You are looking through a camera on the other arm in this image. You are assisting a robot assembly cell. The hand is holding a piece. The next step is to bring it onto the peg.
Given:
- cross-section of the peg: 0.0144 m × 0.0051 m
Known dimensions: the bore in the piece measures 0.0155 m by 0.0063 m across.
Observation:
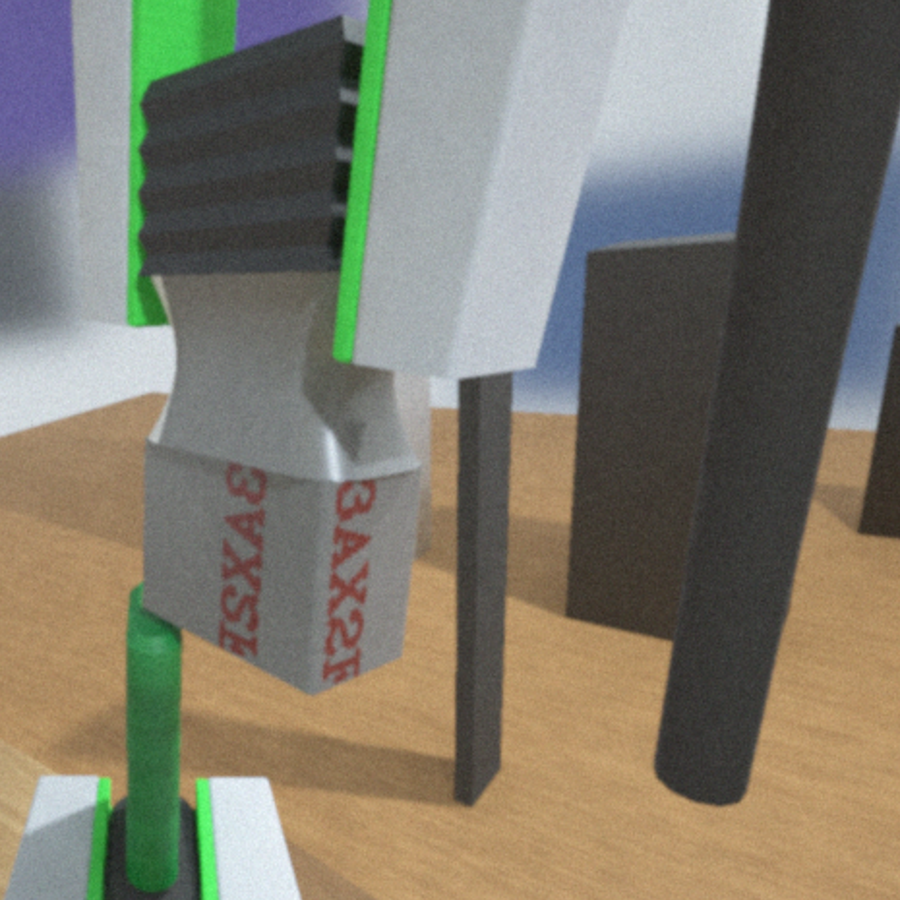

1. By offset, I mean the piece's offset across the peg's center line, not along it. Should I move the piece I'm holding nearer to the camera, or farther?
I should move it farther.
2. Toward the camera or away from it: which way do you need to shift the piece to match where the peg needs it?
Away
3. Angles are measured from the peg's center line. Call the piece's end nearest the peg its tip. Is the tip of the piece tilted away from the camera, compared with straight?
No
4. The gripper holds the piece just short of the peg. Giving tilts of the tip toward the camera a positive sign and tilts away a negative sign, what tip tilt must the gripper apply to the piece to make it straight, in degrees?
-4°
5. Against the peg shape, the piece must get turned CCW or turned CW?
CW
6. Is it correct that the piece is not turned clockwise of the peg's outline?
Yes
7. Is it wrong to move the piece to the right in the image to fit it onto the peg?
Yes
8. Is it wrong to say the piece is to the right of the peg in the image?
No
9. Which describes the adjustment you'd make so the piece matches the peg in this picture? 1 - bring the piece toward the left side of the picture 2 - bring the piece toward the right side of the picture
1
